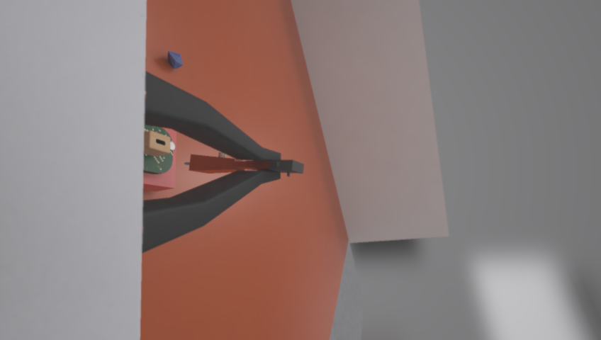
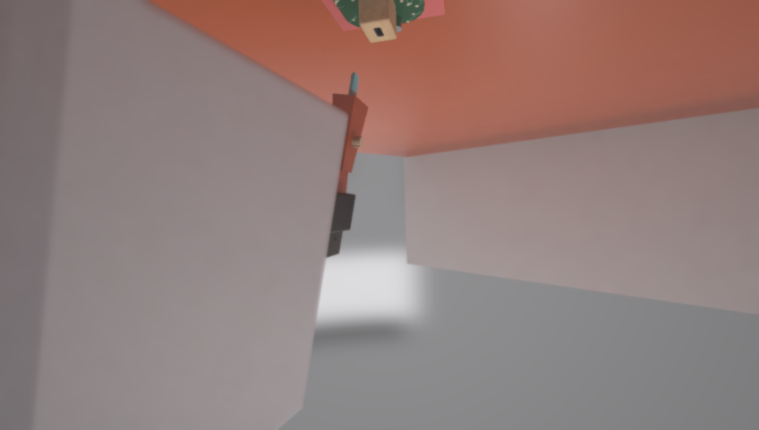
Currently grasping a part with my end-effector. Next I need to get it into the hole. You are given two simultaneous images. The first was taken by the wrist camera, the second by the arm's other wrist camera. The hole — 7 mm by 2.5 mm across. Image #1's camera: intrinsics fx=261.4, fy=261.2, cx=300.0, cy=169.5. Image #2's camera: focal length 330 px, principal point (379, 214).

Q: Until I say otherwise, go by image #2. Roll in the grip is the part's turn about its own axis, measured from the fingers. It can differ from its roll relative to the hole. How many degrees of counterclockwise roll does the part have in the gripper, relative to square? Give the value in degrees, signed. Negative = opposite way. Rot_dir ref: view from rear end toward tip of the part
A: -7

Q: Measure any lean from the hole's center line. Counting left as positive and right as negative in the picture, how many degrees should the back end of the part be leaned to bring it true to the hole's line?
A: -11°

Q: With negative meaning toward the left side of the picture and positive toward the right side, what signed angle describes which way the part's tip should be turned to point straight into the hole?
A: -11°

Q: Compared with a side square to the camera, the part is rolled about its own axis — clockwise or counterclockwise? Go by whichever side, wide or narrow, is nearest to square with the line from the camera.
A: Counterclockwise

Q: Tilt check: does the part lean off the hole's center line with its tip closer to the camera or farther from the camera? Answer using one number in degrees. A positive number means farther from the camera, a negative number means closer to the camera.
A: -1

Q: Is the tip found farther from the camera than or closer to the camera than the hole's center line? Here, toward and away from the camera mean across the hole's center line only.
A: Farther

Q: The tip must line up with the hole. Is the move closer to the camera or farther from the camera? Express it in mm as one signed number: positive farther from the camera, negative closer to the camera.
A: -15.8

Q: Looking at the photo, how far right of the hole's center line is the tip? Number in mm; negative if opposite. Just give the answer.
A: -10.7

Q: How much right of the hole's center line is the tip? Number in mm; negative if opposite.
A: -10.7

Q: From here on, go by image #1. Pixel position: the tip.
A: (186, 163)

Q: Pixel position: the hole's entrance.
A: (160, 142)

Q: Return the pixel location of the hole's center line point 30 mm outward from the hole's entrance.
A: (196, 132)

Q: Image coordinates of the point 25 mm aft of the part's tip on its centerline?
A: (215, 164)

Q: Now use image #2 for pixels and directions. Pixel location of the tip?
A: (355, 74)

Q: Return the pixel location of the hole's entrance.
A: (378, 32)

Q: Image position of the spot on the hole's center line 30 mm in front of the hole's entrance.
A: (381, 107)

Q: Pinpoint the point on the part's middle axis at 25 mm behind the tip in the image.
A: (347, 129)

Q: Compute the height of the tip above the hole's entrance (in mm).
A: 10.6

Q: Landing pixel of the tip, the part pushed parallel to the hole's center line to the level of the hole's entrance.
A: (354, 50)

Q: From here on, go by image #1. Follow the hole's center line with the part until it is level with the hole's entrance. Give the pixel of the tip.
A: (175, 166)

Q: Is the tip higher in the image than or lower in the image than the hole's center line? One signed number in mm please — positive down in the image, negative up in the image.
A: 18.3

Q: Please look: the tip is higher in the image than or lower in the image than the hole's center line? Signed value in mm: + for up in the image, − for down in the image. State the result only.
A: -18.3
